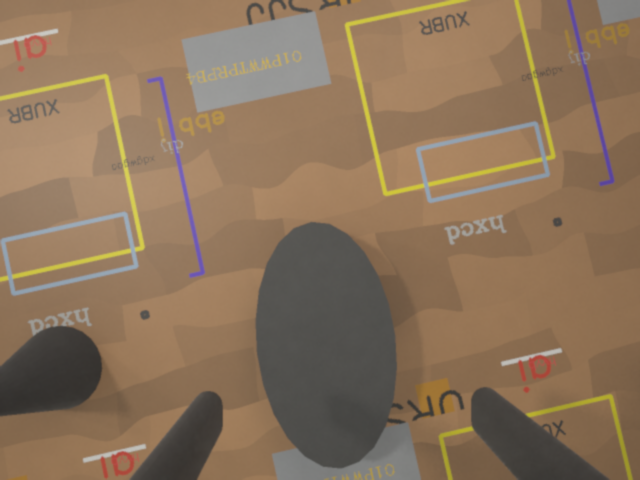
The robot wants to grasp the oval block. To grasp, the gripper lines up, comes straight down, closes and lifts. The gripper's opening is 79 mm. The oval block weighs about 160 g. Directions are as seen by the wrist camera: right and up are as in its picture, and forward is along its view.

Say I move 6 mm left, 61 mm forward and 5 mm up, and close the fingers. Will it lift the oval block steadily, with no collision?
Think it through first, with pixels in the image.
Open fingertips: [240, 348] and [409, 346]
Their height above the table: 33 mm
Way in: clear.
Between the pads: nothing. They close 4 mm short of it.
Answer: No

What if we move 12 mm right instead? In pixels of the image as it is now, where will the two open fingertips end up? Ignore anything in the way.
[261, 414] and [507, 410]
